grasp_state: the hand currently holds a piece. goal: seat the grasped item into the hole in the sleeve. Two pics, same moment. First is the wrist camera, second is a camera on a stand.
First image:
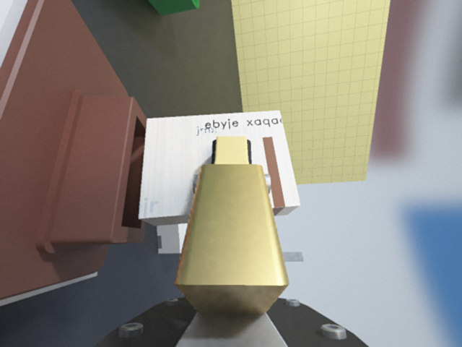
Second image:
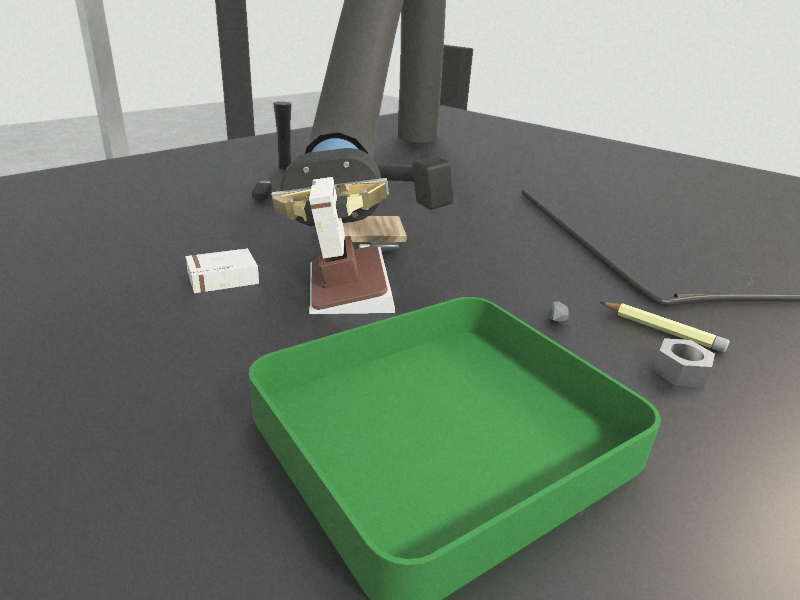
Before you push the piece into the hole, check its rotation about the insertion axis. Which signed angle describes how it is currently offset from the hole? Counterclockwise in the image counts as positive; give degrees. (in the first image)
-5°
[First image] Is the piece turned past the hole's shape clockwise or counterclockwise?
clockwise
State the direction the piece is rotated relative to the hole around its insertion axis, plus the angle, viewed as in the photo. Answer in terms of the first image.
clockwise, 5°
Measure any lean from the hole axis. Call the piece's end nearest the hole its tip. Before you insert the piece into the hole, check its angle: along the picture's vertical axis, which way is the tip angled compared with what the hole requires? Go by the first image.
Down
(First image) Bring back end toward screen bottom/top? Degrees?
Toward screen bottom, 4°
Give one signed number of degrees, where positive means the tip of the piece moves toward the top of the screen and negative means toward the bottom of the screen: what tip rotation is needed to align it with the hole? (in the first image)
4
